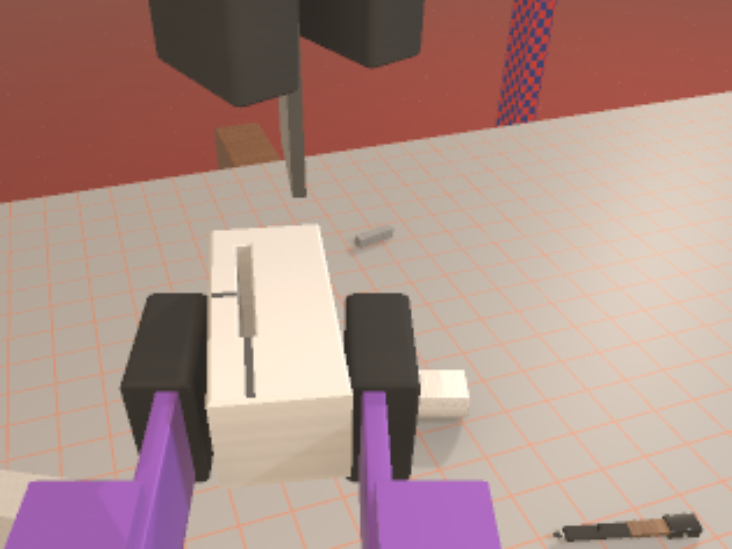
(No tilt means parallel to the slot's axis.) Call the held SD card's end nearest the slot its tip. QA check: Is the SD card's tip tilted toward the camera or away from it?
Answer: The tip is tilted 4° toward the camera.
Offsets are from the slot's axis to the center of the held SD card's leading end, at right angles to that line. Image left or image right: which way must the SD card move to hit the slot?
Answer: Image left
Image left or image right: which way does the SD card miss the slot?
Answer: Image right
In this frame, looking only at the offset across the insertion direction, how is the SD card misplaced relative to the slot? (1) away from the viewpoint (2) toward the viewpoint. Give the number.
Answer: 1
